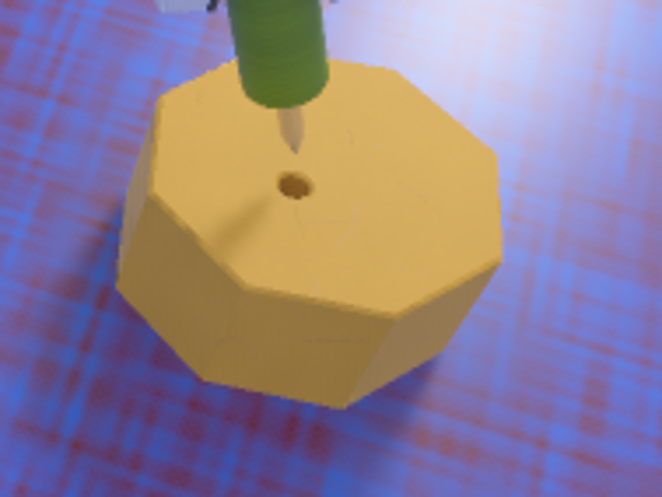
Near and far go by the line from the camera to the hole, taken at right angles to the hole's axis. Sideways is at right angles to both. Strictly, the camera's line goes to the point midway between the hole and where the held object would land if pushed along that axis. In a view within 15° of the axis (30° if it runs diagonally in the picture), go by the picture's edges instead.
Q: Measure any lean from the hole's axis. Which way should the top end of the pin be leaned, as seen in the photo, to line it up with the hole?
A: Right
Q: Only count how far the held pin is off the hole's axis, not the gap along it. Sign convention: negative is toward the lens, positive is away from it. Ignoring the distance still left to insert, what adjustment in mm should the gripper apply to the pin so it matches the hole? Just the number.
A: -2.4
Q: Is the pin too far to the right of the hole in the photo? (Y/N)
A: N
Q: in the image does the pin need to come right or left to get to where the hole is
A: right
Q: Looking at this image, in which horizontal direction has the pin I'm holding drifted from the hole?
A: To the left.
